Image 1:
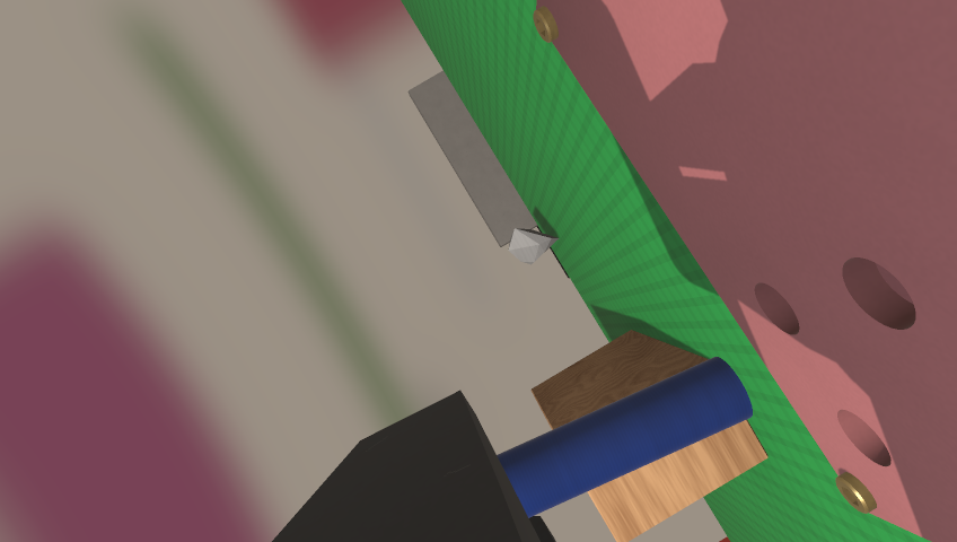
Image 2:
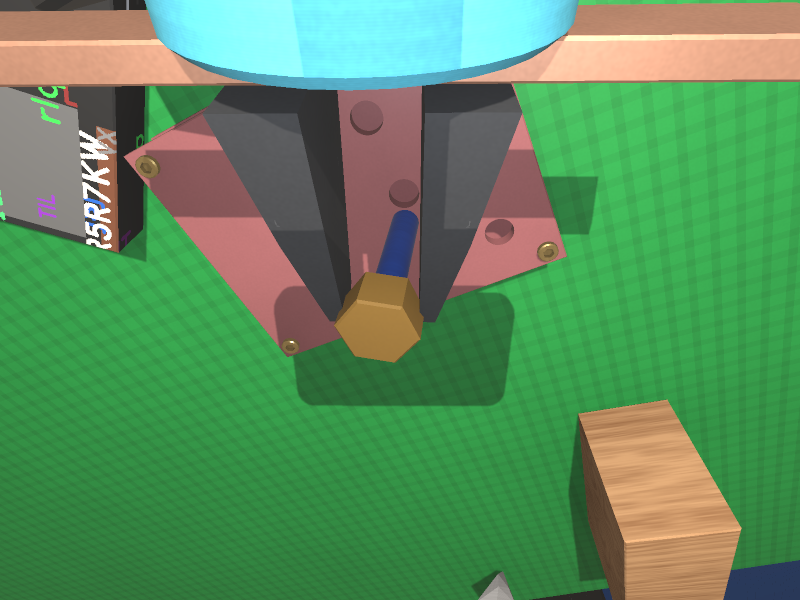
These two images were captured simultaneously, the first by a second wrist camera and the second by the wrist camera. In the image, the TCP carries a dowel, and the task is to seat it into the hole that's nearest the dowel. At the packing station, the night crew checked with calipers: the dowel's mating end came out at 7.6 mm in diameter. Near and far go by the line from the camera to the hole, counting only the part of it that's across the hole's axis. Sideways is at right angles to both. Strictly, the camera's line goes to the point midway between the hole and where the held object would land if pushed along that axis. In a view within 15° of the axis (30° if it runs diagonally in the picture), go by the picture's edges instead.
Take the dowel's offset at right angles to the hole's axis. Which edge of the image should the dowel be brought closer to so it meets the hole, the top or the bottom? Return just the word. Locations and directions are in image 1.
top

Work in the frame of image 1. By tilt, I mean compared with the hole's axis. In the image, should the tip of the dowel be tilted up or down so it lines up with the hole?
up
